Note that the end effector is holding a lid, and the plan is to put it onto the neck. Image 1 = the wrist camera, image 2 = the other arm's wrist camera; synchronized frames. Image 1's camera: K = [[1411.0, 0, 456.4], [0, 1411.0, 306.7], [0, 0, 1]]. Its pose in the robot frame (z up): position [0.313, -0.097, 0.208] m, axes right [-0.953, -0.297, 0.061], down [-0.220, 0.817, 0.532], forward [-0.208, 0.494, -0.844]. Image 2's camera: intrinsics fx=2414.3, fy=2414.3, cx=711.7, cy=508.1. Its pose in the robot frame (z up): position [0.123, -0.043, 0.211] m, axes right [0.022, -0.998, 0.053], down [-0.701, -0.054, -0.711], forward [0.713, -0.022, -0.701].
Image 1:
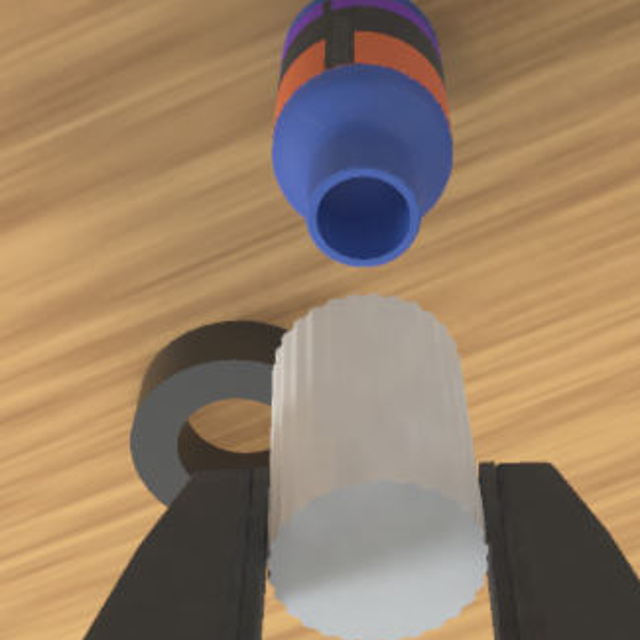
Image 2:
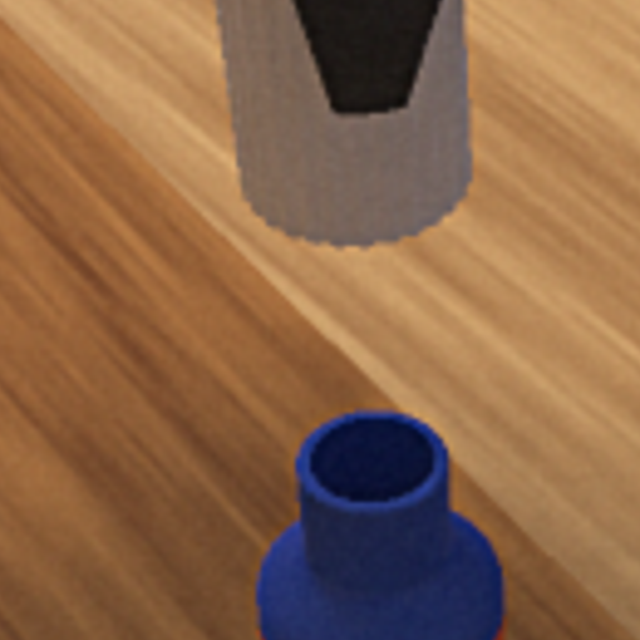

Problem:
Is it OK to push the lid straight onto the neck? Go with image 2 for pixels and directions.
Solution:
Yes. It's lined up and straight, so slide it straight on.
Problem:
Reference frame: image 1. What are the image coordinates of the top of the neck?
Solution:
[363, 218]
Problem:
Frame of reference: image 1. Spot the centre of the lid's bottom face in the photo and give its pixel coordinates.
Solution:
[367, 371]
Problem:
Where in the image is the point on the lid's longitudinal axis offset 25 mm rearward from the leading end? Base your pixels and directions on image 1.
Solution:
[377, 534]
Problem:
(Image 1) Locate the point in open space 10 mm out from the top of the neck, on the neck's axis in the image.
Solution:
[364, 258]
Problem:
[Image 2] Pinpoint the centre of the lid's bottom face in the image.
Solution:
[356, 173]
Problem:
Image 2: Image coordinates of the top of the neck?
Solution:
[372, 459]
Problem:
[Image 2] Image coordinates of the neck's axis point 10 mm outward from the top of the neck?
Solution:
[367, 380]
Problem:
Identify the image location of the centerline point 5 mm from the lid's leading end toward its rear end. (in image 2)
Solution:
[352, 126]
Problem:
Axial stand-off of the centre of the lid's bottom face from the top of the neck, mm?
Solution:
33.9 mm
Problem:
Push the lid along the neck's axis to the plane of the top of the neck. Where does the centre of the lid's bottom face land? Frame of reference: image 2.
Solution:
[374, 460]
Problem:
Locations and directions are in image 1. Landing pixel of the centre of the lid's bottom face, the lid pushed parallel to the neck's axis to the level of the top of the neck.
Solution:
[365, 218]
